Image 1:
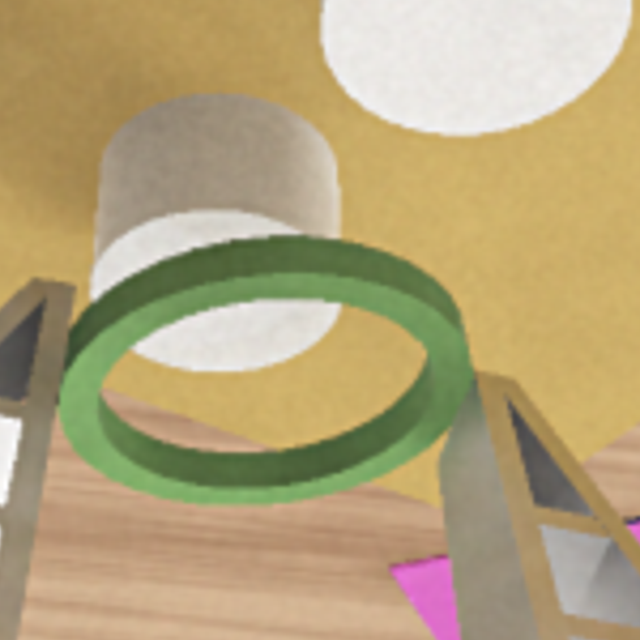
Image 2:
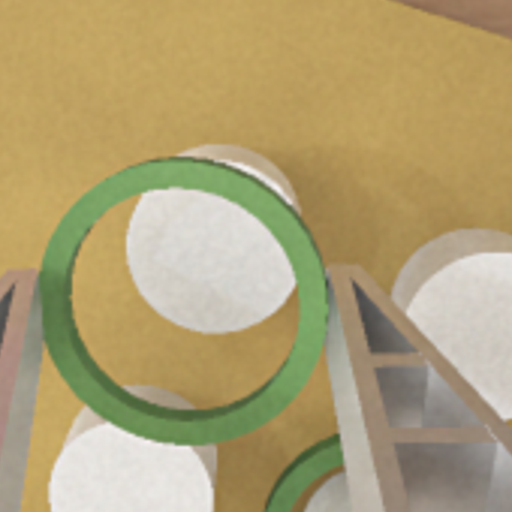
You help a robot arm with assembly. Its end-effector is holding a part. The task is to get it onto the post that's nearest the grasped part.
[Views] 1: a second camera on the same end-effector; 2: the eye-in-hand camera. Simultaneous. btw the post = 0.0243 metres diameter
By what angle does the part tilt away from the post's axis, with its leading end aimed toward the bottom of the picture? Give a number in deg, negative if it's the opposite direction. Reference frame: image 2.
+1

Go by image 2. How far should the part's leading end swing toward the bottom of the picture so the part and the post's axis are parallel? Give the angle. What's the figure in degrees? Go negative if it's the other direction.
-1

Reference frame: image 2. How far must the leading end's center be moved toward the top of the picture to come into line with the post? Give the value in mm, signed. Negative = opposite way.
+4.4

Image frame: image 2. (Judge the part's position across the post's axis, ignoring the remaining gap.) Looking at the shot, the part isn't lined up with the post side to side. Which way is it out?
Left

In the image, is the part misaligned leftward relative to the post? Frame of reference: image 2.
Yes
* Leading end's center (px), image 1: (261,364)
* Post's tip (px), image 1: (216,296)
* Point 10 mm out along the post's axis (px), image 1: (214,379)
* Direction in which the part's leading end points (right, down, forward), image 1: [-0.08, -0.83, 0.55]
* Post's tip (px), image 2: (214,248)
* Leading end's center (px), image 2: (184,299)
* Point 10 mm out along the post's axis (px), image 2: (211,266)
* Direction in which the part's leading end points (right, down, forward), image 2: [0.20, -0.26, 0.94]
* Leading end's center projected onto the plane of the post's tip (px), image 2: (189,278)
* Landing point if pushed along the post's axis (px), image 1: (261,273)
